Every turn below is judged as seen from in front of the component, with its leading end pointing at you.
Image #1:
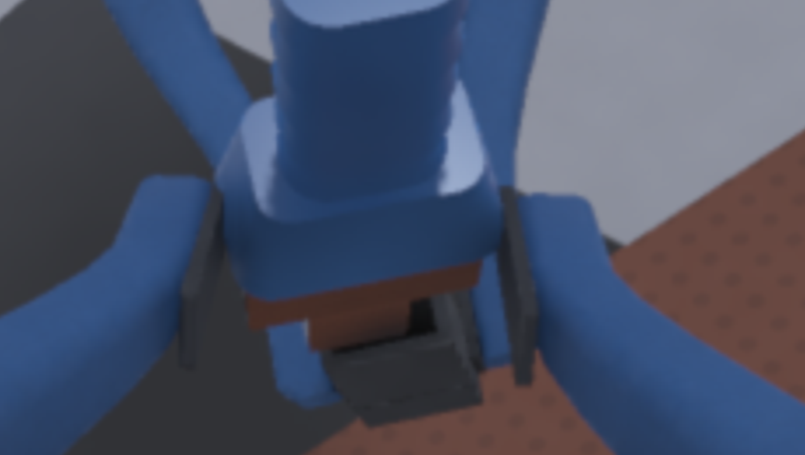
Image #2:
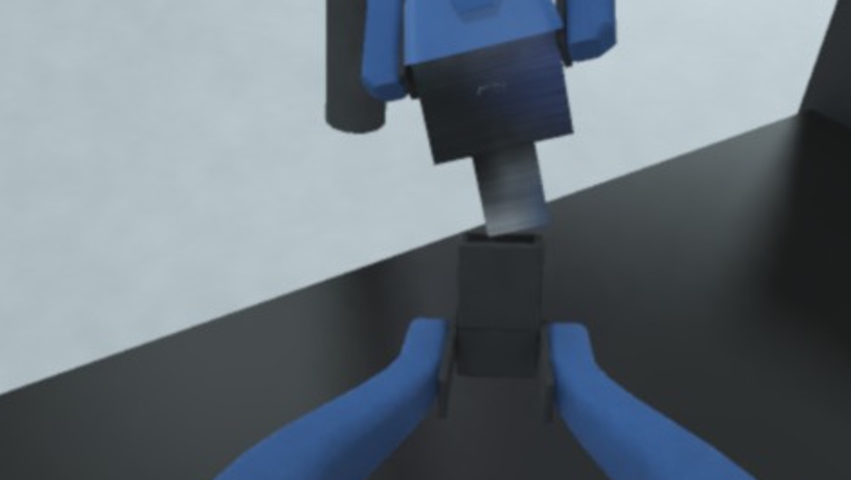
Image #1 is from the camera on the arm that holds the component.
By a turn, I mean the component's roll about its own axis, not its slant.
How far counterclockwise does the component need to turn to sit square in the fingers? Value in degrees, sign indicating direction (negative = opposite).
15

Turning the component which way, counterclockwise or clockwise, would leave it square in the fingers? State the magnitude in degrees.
15° counterclockwise

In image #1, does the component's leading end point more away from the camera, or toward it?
Away
